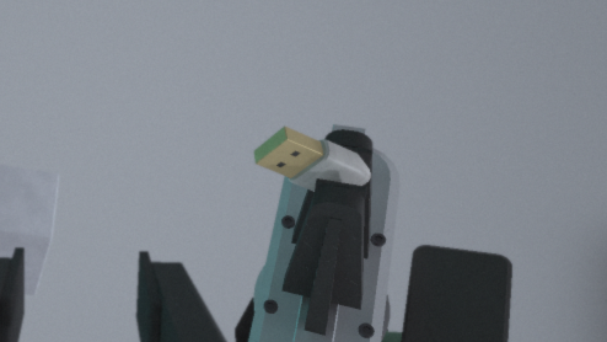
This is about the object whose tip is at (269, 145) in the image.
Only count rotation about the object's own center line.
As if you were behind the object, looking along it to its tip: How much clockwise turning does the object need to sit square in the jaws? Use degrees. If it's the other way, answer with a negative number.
-17
